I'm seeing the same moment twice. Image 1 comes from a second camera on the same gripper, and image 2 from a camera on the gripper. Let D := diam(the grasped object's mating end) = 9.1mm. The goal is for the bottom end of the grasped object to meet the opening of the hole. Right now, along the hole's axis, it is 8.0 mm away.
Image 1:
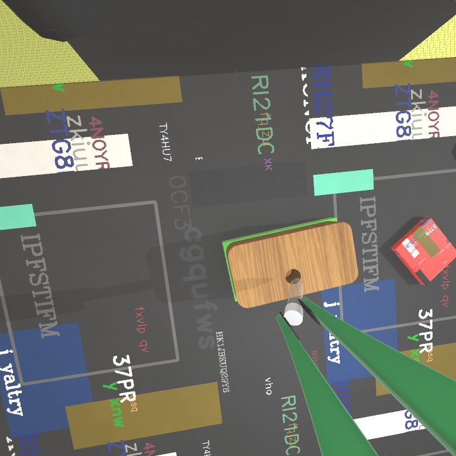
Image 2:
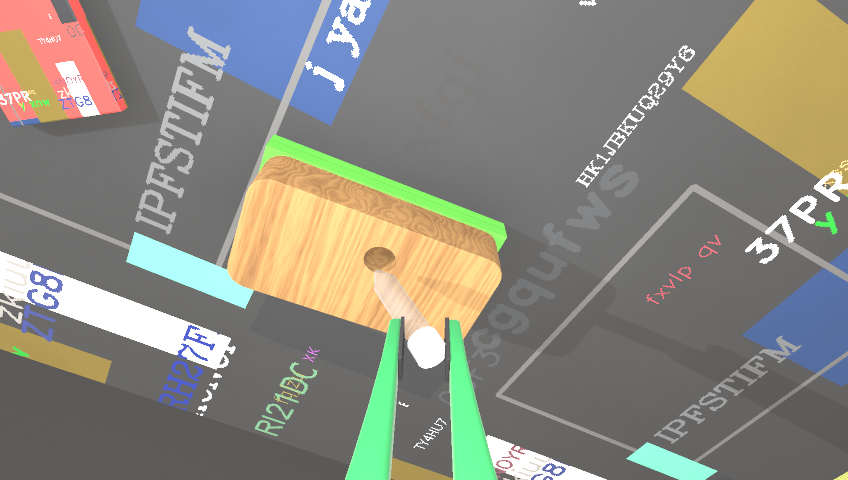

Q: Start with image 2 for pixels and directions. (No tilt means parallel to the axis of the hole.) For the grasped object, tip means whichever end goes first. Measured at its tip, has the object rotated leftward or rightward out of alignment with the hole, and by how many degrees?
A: Leftward, 27°

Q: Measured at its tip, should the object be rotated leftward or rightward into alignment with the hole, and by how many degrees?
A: Rightward, 27°

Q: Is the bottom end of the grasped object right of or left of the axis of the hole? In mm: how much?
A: 0 mm
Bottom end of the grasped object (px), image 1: (297, 279)
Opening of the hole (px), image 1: (293, 276)
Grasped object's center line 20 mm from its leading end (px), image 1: (295, 293)
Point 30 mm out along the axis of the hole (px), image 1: (309, 289)
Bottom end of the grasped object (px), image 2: (376, 271)
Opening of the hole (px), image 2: (379, 260)
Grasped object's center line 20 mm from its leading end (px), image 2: (398, 303)
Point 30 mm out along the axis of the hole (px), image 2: (372, 309)
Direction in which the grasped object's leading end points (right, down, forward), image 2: [-0.45, -0.52, 0.73]
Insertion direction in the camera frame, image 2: [0.01, -0.54, 0.84]
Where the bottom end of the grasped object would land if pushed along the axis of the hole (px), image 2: (378, 259)
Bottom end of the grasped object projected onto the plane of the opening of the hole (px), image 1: (293, 276)

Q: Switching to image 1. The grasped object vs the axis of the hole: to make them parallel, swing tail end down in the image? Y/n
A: No

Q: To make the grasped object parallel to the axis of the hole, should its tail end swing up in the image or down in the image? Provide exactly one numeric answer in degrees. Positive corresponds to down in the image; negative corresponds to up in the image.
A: -13
